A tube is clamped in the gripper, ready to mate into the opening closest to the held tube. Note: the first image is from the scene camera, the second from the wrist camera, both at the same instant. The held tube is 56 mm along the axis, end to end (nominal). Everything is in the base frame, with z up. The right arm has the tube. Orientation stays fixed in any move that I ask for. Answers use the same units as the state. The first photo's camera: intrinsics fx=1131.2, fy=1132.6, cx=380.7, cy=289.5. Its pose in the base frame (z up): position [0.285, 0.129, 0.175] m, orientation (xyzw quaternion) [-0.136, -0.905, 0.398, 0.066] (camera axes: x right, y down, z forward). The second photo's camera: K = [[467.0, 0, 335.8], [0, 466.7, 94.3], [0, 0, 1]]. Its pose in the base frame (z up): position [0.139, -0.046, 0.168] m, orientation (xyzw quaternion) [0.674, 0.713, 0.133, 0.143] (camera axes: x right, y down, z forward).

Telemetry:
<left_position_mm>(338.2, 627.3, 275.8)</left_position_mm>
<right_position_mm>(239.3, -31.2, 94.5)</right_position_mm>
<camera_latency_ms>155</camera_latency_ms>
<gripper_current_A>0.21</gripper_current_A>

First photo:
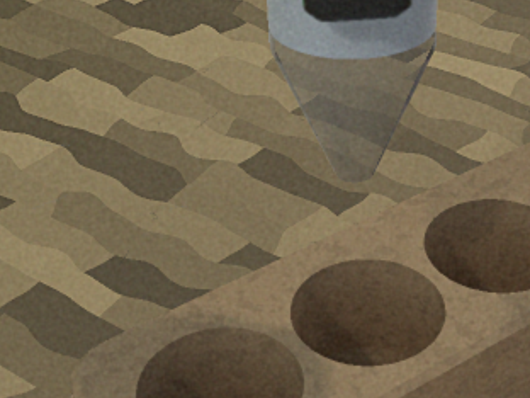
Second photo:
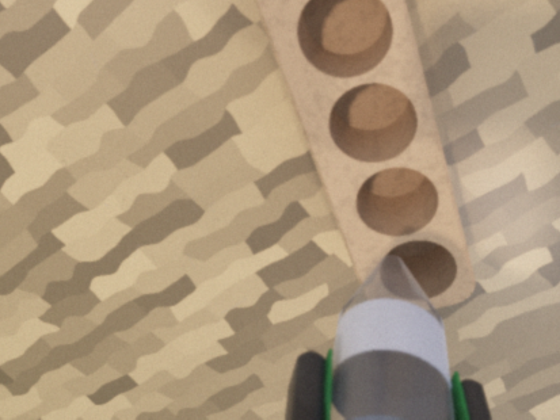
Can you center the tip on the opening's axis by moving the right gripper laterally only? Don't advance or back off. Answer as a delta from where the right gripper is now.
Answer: (-1.2, 4.4, 0.0)
